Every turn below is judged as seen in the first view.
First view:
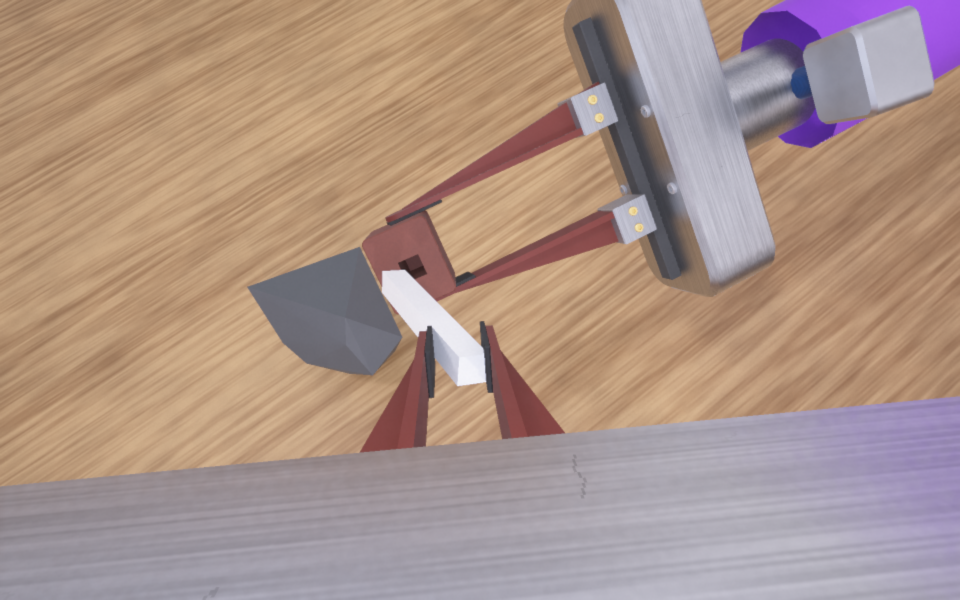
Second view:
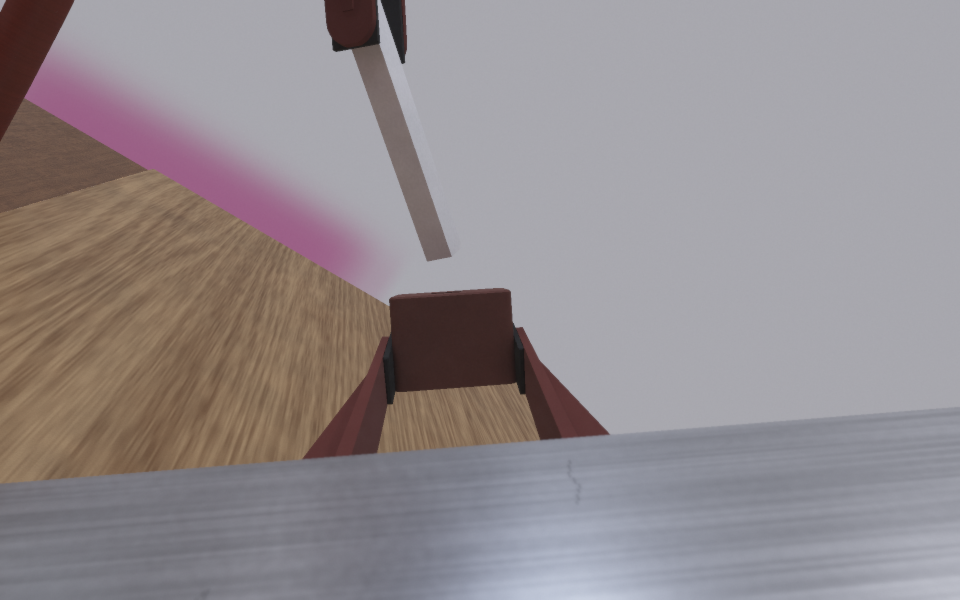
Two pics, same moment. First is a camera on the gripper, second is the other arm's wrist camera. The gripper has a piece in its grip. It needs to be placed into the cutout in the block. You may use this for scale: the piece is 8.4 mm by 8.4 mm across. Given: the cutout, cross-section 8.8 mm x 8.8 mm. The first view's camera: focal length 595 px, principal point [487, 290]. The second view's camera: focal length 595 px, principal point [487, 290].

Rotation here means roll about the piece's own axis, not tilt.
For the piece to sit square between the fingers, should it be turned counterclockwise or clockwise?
Counterclockwise
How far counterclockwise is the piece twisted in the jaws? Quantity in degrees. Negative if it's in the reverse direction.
-9
